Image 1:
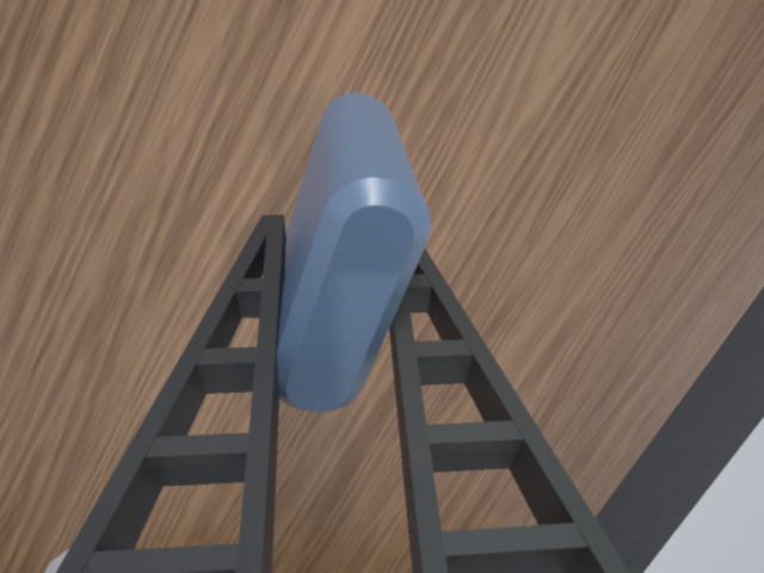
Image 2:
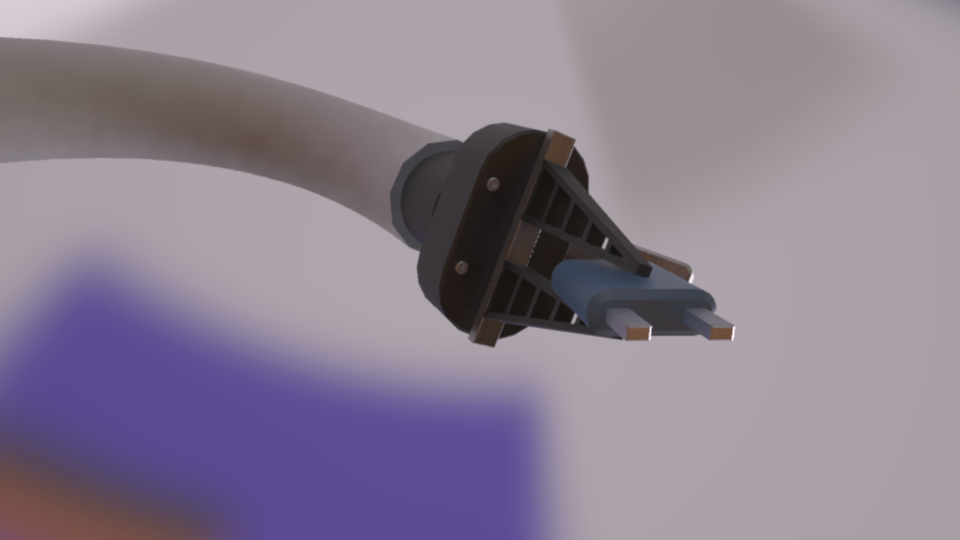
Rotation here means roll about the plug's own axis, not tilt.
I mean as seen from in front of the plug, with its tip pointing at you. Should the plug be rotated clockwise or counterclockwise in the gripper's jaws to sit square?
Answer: Clockwise
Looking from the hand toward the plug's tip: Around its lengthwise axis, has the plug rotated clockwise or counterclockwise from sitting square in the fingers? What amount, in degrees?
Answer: Clockwise, 19 degrees
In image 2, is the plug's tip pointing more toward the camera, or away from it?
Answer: Toward
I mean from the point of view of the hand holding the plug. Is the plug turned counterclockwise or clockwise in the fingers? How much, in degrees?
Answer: Clockwise, 19 degrees
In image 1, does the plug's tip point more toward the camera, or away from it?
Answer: Away
